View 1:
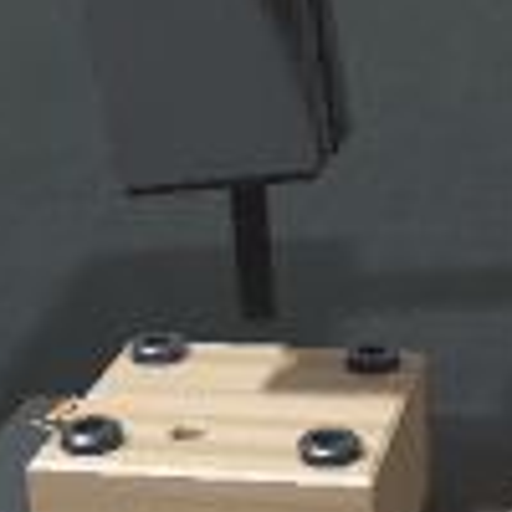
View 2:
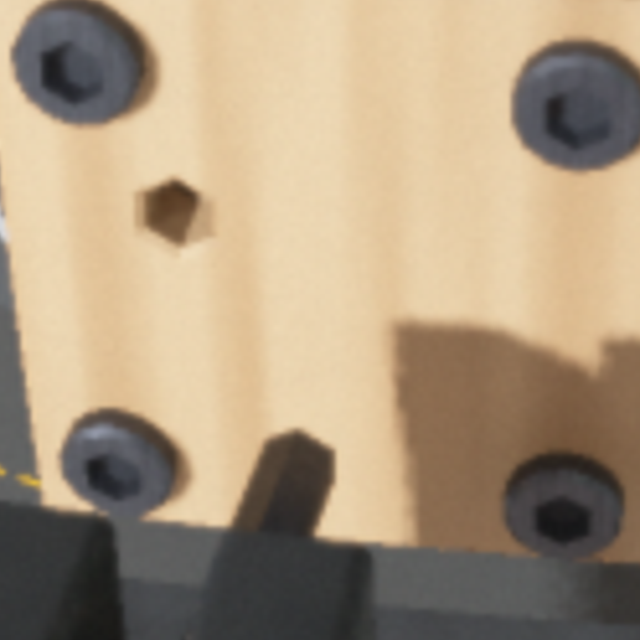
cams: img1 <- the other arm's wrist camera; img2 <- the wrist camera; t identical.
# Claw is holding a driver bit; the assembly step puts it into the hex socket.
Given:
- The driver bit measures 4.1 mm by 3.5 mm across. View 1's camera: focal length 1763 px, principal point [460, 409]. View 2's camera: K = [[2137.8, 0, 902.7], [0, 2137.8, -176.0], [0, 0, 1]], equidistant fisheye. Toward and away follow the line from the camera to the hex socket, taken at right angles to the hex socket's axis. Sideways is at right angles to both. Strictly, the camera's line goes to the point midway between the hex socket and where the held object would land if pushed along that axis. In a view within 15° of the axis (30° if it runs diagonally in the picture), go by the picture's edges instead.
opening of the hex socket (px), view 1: [188, 430]
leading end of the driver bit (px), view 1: [258, 320]
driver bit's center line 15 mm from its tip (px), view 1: [248, 195]
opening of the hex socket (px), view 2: [177, 218]
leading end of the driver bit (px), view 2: [302, 455]
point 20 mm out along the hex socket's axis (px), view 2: [83, 465]
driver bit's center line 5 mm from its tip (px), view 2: [276, 521]
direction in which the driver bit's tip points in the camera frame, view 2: [0.02, -0.39, 0.92]
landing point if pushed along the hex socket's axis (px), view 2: [333, 333]
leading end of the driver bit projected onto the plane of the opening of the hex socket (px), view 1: [263, 403]
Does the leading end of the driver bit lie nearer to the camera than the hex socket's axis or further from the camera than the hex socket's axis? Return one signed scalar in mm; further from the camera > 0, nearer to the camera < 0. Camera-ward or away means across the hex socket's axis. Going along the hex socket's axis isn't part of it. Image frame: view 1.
+6
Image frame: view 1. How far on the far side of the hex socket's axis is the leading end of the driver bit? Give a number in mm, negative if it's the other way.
+6
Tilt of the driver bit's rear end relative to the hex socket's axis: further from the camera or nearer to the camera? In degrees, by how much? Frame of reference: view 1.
nearer, 5°
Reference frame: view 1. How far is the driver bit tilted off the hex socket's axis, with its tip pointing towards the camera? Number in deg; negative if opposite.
-5
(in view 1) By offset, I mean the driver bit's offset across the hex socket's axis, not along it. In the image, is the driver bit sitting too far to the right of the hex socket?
Yes
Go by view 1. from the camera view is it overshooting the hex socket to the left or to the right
to the right
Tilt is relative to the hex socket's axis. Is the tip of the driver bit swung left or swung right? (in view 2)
It's swung right.
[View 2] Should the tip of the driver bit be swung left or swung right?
It should be swung left.
